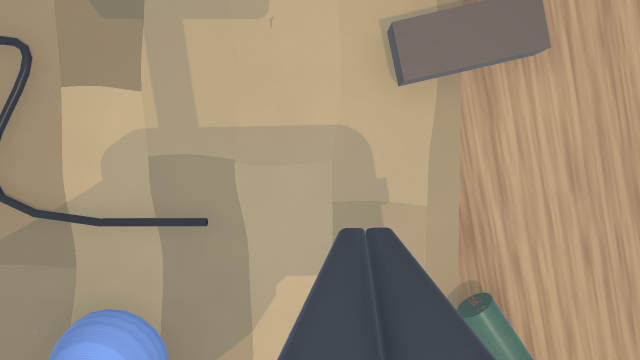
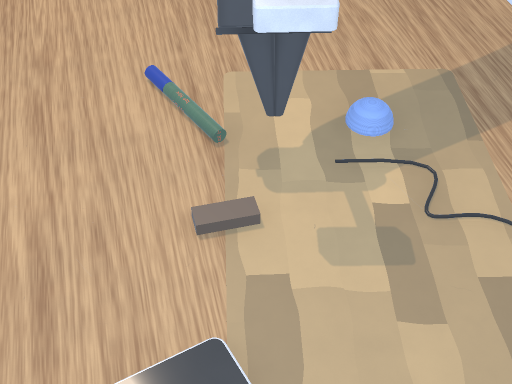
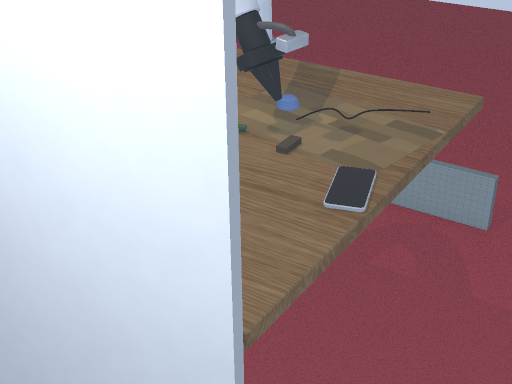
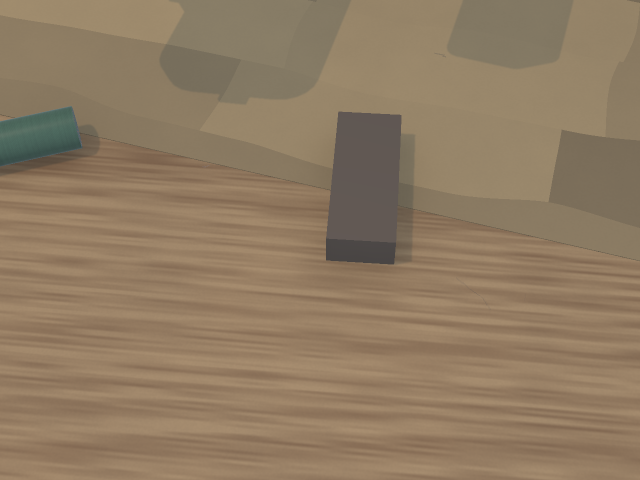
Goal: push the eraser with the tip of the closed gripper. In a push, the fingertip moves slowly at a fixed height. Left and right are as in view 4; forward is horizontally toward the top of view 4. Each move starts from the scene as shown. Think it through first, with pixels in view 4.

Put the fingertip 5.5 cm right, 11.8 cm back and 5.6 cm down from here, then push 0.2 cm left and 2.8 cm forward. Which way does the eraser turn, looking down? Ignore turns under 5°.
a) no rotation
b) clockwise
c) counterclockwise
Center of mass: [365, 185]
Path: [380, 310] to [372, 240]
The line of the push goes through the center of mass.
That leaves almost no lever to turn it.
Answer: a

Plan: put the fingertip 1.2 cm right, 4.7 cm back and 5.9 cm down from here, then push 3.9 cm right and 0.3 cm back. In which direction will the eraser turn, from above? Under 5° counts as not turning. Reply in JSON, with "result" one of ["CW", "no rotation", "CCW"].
Center of mass: [365, 185]
Path: [254, 151] to [361, 157]
Looking along the push, its line passes 1.4 cm left of the center of mass.
Pushing on the left turns it clockwise.
Answer: {"result": "CW"}

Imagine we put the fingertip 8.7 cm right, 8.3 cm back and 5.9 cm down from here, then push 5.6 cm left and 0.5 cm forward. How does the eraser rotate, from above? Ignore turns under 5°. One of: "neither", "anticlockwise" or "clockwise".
Center of mass: [365, 185]
Path: [468, 227] to [305, 218]
Looking along the push, its line passes 1.6 cm left of the center of mass.
Pushing on the left turns it clockwise.
Answer: clockwise

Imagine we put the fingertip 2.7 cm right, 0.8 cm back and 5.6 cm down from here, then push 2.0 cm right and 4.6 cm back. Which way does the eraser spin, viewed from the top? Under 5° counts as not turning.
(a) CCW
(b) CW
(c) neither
Center of mass: [365, 185]
Path: [296, 71] to [351, 160]
The line of the push goes through the center of mass.
The fingertip meets that side 53° from head-on, so it slides along it, and the force ends up left of the center of mass.
That turns it clockwise.
Answer: b

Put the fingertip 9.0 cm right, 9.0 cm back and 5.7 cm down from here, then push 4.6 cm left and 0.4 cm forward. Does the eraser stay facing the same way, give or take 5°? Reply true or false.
Center of mass: [365, 185]
Path: [480, 242] to [343, 234]
Looking along the push, its line passes 2.3 cm left of the center of mass.
Pushing on the left turns it clockwise.
Answer: false

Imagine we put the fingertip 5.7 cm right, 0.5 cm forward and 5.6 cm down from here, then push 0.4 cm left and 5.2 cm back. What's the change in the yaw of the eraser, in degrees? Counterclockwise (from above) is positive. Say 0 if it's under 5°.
Center of mass: [365, 185]
Path: [374, 47] to [367, 144]
The line of the push goes through the center of mass.
That leaves almost no lever to turn it.
Answer: 0
